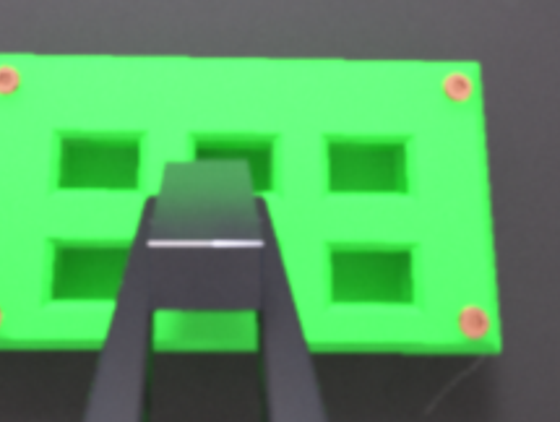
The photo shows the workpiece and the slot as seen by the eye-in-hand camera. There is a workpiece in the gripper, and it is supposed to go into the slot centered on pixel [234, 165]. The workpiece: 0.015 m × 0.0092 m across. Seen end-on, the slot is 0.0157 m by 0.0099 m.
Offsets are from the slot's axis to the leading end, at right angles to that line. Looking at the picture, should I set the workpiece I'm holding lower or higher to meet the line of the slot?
higher

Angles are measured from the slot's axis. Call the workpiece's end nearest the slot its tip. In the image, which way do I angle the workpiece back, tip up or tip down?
Tip down

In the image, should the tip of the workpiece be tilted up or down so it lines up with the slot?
down

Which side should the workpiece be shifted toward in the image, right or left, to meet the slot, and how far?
Right, 5.7 mm

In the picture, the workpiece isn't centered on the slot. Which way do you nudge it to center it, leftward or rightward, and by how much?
Rightward, 5.7 mm

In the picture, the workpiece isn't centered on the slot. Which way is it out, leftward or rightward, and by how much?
Leftward, 5.7 mm
